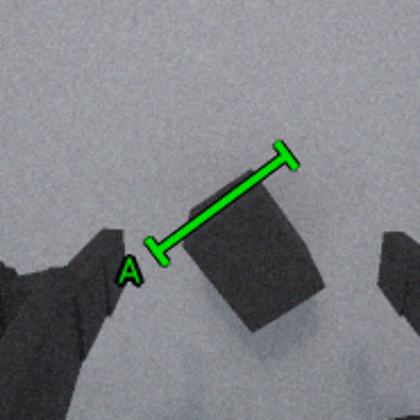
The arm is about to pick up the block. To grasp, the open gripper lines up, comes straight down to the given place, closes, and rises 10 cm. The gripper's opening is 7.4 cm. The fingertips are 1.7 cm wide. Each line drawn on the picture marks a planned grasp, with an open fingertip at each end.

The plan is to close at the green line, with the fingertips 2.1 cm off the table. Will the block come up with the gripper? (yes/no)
yes
